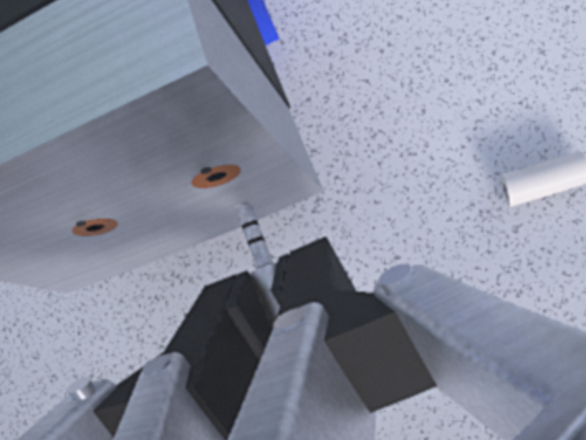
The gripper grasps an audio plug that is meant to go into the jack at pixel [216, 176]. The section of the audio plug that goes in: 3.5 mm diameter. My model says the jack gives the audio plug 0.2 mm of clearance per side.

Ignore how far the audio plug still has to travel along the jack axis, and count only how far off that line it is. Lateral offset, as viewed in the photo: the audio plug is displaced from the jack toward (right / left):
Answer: Right

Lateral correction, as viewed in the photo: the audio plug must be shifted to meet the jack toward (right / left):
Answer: Left

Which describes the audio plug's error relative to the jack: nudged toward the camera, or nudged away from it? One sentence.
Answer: It's nudged away from the camera.

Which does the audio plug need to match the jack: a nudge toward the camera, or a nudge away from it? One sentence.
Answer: It needs a nudge toward the camera.

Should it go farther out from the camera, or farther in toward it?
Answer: Farther in toward the camera, 15 mm.
